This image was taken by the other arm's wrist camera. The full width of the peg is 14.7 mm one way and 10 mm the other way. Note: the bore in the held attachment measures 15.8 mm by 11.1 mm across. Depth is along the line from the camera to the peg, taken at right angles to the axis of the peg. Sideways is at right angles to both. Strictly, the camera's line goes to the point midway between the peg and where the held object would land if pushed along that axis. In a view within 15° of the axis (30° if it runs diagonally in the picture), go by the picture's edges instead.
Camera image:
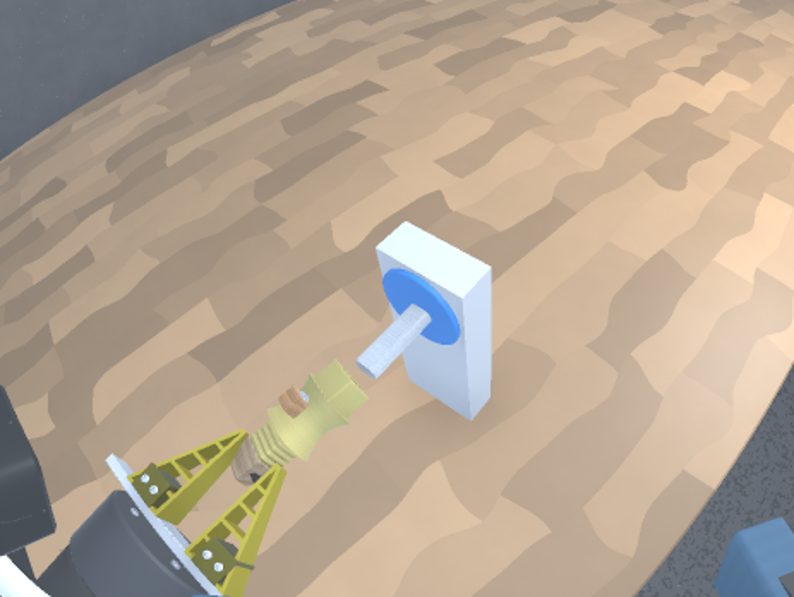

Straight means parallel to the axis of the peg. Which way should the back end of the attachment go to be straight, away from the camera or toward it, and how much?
Toward the camera, 16.0 degrees.
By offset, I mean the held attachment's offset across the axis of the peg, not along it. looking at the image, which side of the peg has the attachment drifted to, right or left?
left
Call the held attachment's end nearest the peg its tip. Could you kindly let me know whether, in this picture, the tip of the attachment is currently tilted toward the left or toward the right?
The tip is tilted toward the right.
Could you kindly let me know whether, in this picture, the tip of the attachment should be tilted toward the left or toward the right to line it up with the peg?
The tip should be tilted toward the left.
